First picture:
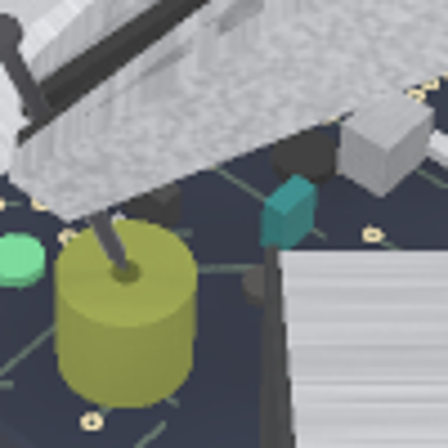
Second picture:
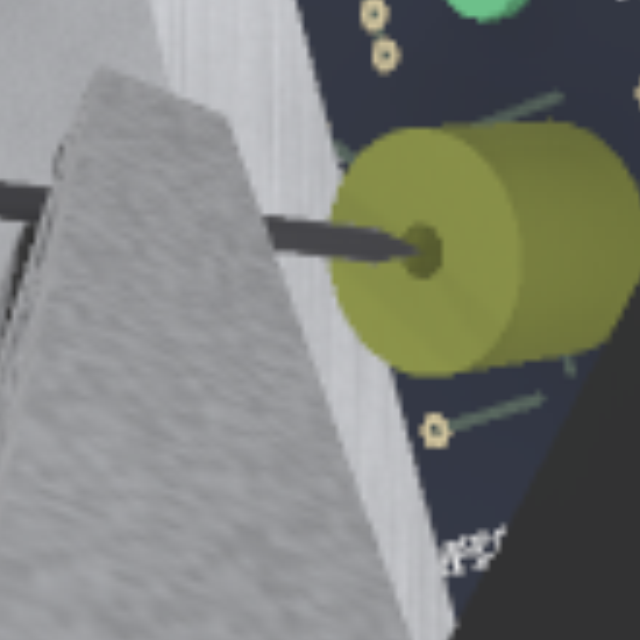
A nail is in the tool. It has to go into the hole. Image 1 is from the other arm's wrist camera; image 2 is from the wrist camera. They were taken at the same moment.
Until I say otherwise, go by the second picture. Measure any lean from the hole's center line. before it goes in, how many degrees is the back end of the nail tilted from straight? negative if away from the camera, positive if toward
-16°
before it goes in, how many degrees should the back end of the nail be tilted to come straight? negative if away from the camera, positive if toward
+16°
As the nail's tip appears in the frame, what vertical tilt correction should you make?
Tip tilted up
